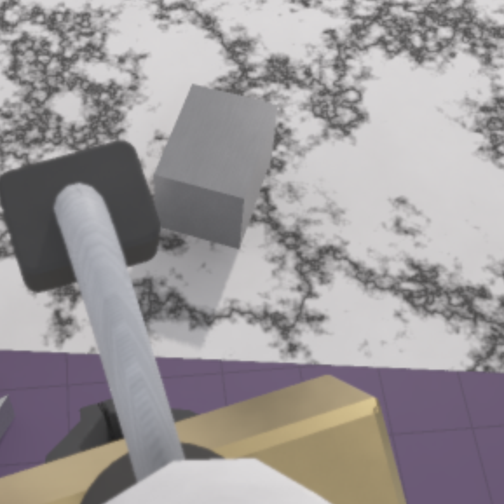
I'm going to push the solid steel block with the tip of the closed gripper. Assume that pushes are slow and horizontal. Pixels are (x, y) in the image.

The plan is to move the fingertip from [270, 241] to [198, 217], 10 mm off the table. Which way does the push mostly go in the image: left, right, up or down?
left

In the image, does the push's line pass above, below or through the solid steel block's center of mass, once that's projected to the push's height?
Below it

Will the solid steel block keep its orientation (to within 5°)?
No.
